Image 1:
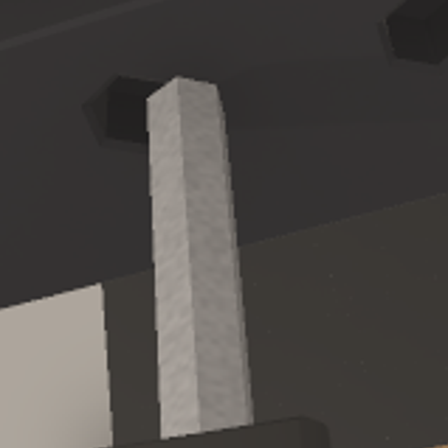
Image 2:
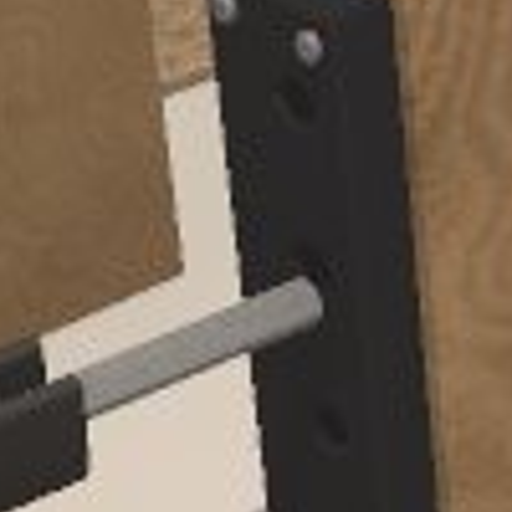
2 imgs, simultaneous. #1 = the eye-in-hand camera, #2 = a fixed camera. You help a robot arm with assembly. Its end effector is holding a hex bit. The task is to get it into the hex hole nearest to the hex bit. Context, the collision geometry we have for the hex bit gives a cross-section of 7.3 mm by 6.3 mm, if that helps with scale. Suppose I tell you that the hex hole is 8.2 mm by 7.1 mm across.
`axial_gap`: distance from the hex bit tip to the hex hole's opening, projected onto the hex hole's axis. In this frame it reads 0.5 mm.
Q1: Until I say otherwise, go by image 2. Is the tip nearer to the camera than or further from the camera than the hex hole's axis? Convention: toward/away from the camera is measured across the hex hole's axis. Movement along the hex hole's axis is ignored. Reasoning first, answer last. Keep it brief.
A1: Image 2: tip at (312, 298), hex hole at (311, 268)
Image 1: tip at (185, 103), hex hole at (133, 115)
Let g be the gap along the axis, d the offset away from image 2's camera, and s the offset downward in image 2
s ≈ 4.0 mm
In image 2 it looks 2.0 mm out along the axis: 0.86 g + 0.51 d = 2.0
In image 1 it looks 4.7 mm across the axis (right is positive): 0.85 d + 0.53 s = 4.7
Solving: g = 0.5 mm, d = 3.0 mm
So: Further
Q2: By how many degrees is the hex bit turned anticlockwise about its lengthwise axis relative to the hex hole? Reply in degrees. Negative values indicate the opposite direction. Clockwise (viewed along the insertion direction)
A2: -6
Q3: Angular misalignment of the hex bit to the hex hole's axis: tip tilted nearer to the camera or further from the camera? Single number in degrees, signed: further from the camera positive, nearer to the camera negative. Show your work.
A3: If it were straight, the hex bit would be seen about 59° from end-on
It's seen about 65° from end-on
Its rear end leans 65 - 59 = 6° further from the camera, so its tip points nearer to the camera
So: -6
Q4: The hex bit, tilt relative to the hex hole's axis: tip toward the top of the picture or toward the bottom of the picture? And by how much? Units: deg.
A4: 4 degrees down
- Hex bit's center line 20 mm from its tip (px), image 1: (197, 264)
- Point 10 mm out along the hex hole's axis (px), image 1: (131, 180)
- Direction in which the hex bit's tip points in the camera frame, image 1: [0.00, -0.74, 0.68]
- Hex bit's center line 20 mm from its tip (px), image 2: (194, 348)
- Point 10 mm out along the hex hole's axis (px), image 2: (258, 295)
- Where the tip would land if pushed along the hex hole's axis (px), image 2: (314, 297)
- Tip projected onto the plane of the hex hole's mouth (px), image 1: (185, 100)
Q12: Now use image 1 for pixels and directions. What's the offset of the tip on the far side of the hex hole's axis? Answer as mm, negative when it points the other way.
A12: -1.7
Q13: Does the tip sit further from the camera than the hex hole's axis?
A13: No
